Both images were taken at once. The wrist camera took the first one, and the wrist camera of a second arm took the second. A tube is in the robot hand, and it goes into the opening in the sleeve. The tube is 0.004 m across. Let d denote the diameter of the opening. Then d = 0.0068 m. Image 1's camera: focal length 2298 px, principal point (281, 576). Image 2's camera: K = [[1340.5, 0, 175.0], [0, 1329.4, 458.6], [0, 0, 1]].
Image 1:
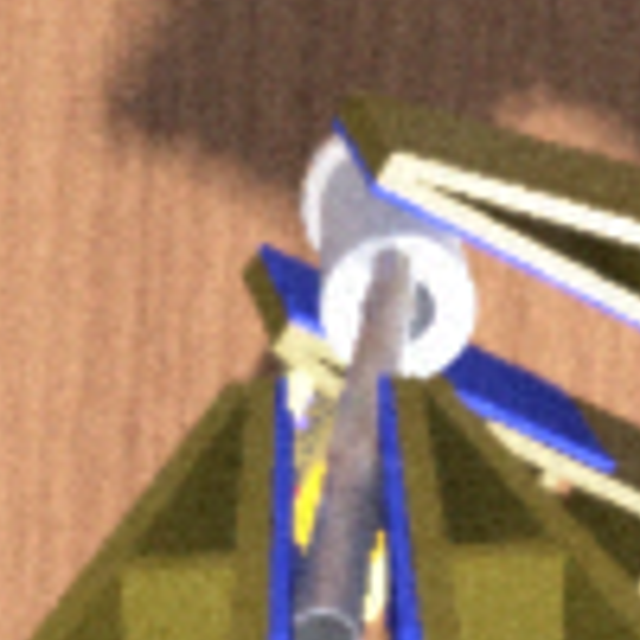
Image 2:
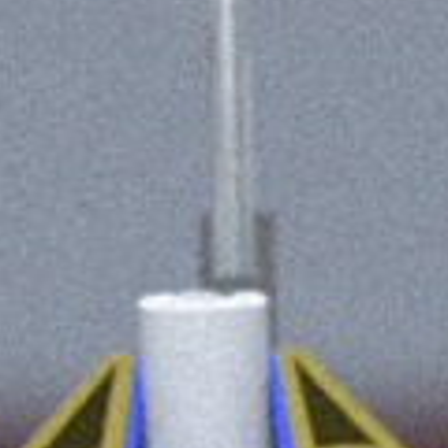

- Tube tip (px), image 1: (394, 270)
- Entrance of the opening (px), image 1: (397, 310)
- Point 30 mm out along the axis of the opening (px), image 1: (413, 442)
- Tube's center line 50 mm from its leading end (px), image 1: (355, 472)
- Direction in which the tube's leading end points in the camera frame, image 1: [0.09, -0.37, 0.92]
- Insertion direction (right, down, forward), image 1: [0.01, -0.42, 0.91]
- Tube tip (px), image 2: (234, 276)
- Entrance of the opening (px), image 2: (202, 298)
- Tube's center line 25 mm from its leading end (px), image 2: (227, 19)
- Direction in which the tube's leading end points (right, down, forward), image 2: [0.03, 0.99, 0.10]
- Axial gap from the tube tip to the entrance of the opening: 2 mm
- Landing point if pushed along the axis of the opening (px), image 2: (235, 295)
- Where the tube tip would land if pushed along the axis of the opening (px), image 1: (393, 263)

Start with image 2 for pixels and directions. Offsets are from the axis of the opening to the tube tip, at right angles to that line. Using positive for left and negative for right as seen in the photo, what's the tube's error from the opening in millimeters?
-3 mm

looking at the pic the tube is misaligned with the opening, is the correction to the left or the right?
to the left

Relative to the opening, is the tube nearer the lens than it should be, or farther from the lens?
Farther

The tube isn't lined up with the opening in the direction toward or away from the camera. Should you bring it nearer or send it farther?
Nearer

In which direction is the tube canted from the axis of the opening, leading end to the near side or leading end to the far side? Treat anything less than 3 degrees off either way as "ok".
Near side

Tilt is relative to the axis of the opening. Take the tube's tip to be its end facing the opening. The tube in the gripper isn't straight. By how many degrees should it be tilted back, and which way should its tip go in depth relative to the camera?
5.7°, tip away from the camera

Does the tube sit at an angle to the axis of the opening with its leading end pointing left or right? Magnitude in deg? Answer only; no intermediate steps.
Right, 0.1 degrees

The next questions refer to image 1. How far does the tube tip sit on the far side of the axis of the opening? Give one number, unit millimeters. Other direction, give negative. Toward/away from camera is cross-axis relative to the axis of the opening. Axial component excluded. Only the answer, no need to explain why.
-4
